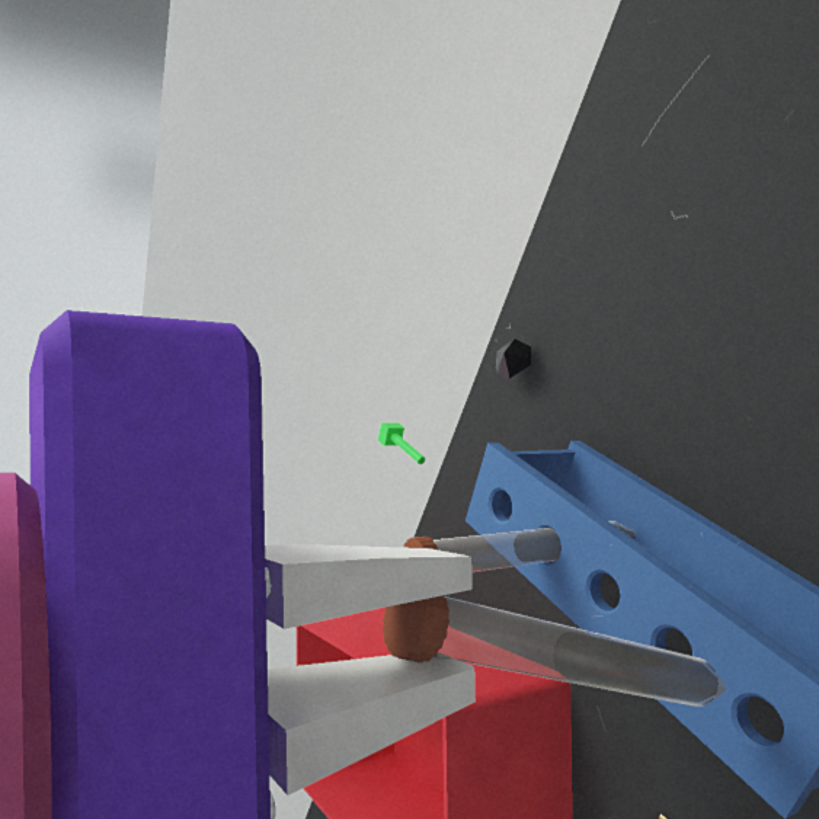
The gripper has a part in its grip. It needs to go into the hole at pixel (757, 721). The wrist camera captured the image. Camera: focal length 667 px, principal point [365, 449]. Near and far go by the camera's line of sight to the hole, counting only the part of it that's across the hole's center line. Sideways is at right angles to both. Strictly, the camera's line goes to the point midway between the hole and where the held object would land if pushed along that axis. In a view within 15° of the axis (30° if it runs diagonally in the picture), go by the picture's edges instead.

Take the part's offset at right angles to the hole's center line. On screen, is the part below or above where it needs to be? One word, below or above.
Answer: above

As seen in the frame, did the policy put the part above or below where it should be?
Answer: Above

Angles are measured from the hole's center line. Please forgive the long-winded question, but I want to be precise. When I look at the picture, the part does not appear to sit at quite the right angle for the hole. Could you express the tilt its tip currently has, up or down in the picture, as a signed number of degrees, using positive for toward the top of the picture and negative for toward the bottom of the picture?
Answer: -15.3°

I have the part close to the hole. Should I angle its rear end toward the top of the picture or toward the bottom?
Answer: Bottom

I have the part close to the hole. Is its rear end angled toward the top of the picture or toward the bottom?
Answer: Top
